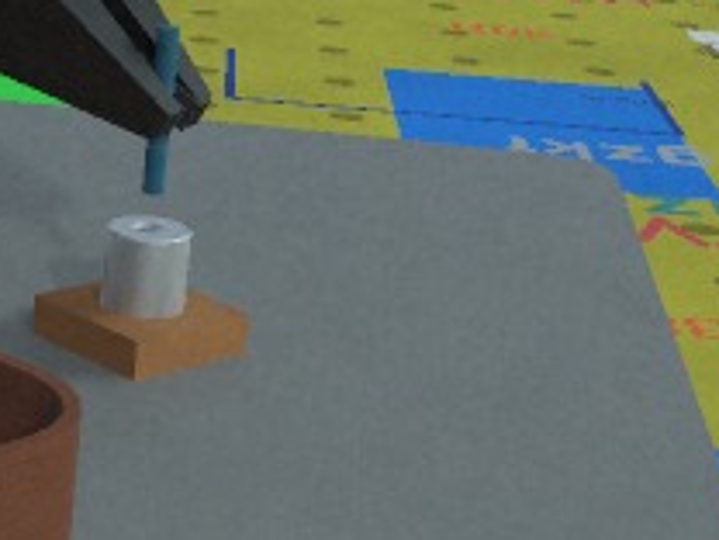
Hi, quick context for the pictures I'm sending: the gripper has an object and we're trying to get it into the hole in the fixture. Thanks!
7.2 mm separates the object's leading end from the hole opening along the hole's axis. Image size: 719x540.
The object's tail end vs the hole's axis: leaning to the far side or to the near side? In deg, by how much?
0°
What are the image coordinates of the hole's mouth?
[149, 228]
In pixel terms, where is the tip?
[152, 192]
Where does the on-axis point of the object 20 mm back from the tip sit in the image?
[162, 88]
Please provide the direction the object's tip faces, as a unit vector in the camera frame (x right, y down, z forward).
[-0.05, 0.91, 0.40]
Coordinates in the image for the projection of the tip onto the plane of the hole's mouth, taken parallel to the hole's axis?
[149, 228]
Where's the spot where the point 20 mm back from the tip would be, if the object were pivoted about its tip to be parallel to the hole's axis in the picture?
[162, 88]
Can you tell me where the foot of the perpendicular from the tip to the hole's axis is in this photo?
[152, 192]
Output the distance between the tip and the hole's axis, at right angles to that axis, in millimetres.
0
